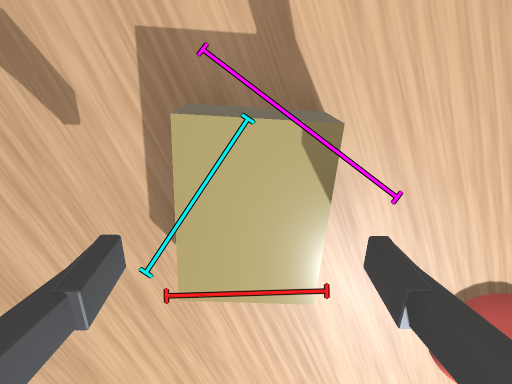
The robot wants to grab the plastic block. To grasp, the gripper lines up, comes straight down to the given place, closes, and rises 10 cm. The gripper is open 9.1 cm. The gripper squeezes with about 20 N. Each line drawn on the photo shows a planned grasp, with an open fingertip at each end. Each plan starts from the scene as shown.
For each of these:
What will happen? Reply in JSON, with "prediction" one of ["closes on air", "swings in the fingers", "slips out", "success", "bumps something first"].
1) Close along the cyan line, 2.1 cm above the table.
{"prediction": "bumps something first"}
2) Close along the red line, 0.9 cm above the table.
{"prediction": "closes on air"}
